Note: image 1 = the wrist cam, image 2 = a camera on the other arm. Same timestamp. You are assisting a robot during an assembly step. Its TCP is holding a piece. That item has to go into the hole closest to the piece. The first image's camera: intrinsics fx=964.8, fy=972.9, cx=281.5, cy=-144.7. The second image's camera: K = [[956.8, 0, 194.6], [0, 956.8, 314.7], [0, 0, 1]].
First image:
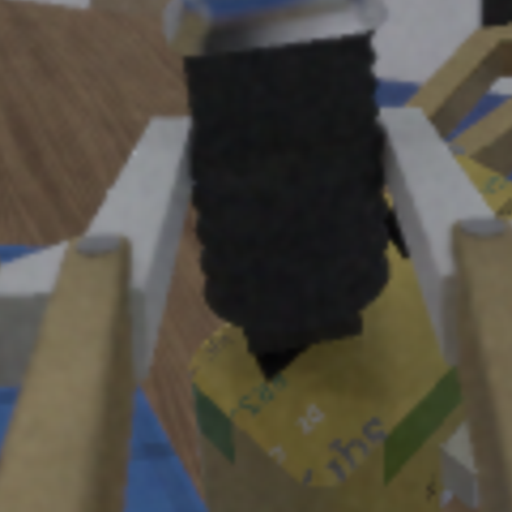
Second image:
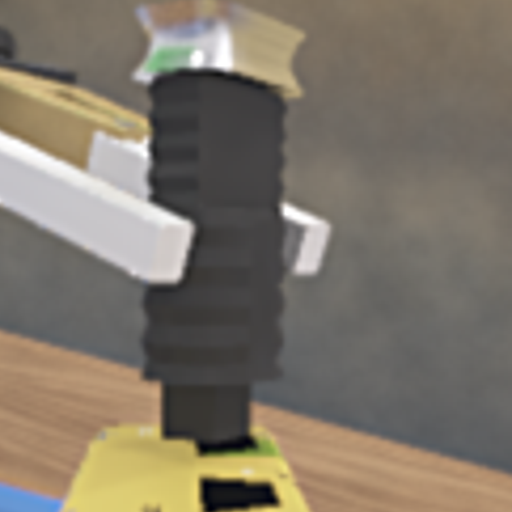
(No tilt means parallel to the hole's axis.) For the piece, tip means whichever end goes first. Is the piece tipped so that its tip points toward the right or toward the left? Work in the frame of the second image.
Its tip points toward the left.
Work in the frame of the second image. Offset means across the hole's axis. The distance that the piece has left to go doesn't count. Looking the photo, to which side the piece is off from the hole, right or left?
Left
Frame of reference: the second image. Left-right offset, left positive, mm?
2.4 mm
